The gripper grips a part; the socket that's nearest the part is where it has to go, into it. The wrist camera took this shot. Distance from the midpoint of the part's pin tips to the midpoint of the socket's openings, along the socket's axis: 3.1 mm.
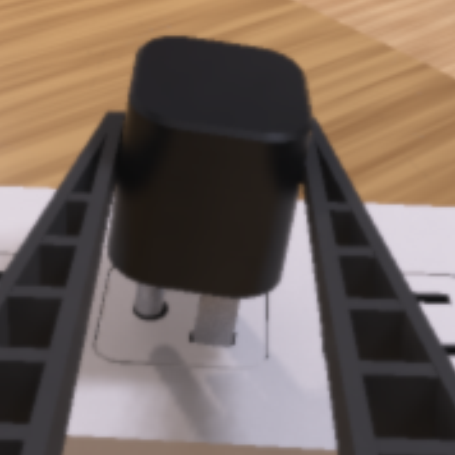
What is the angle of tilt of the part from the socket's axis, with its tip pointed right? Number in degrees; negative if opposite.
-7.2

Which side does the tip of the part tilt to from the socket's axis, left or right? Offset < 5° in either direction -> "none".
left

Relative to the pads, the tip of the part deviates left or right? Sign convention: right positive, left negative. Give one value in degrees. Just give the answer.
-7.1

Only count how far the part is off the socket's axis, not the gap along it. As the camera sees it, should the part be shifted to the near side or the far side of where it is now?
the far side

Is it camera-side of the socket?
Yes.
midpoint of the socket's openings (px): (184, 310)
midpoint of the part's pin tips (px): (181, 313)
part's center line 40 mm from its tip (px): (218, 103)
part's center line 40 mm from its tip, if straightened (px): (186, 103)
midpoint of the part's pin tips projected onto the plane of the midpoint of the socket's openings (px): (181, 328)
